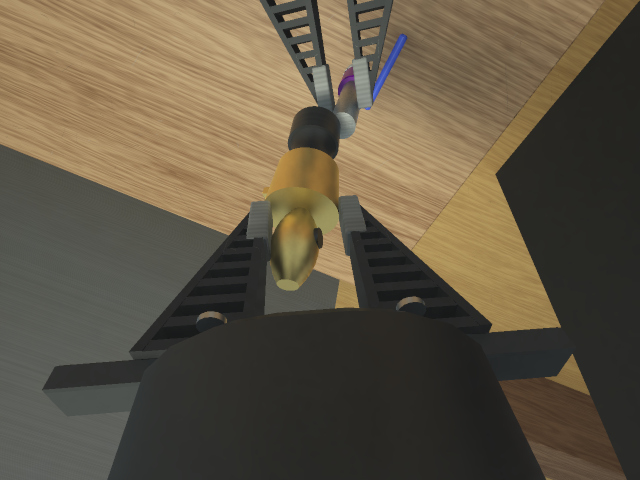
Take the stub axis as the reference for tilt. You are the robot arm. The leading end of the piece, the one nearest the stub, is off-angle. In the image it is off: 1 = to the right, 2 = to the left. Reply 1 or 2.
2

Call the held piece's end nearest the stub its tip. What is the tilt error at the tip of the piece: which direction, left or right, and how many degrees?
Left, 8°

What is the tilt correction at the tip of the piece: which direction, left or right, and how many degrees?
Right, 8°

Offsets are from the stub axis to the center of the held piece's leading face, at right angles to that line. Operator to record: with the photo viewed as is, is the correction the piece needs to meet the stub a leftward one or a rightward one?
Rightward

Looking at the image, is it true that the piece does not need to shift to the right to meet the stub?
No

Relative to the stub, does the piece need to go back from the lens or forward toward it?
Forward toward the lens, 4 mm.

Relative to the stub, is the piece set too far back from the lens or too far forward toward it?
Too far back from the lens, 4 mm.

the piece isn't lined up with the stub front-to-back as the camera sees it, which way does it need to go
forward, toward the camera

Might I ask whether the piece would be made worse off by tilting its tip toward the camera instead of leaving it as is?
Yes

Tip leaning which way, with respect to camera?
Toward the camera.

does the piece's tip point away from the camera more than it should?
no
